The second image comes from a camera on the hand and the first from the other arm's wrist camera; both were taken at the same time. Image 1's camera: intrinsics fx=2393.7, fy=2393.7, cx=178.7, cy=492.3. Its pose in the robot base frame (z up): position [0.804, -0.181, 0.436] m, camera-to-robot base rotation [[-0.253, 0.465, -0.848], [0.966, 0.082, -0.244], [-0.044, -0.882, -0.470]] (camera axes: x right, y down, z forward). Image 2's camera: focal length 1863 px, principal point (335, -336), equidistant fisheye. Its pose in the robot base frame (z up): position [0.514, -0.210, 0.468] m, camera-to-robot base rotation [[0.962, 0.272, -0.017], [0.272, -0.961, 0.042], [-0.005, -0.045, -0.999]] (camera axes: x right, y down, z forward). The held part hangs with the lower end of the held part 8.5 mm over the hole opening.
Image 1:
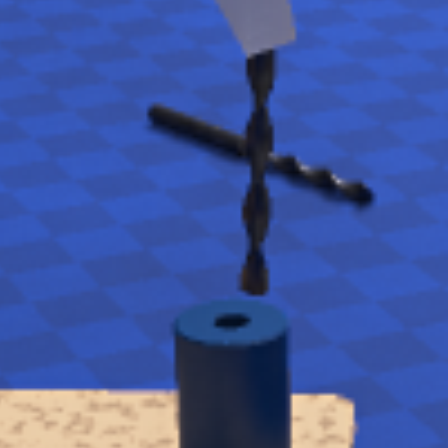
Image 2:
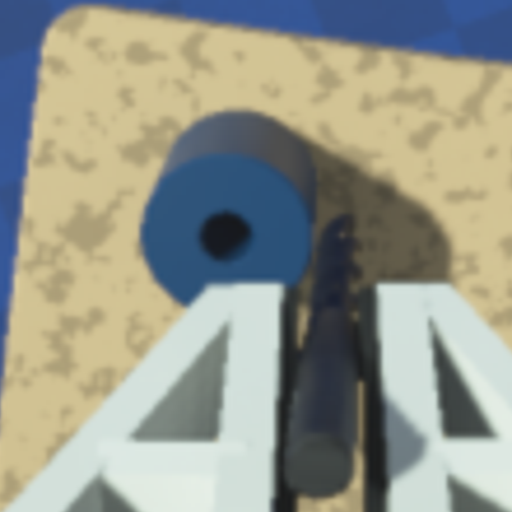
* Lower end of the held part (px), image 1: (253, 292)
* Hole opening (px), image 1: (230, 320)
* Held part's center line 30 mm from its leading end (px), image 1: (261, 68)
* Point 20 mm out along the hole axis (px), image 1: (225, 182)
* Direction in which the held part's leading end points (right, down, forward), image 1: [-0.02, 0.89, 0.45]
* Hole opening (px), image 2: (226, 238)
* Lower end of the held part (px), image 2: (342, 232)
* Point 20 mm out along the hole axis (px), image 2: (211, 302)
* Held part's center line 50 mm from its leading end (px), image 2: (326, 396)
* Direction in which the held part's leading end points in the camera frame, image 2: [0.02, 0.11, 0.99]
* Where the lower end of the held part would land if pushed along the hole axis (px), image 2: (342, 208)
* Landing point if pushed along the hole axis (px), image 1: (255, 351)

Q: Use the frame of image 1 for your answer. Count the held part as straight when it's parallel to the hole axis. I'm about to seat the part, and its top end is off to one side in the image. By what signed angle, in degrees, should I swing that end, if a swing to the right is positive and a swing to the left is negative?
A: -3°

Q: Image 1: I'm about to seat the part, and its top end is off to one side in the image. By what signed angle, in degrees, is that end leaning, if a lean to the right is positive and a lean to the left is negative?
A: 3°

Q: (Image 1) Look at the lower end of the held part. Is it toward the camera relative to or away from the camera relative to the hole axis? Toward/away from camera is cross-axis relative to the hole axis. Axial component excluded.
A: Toward
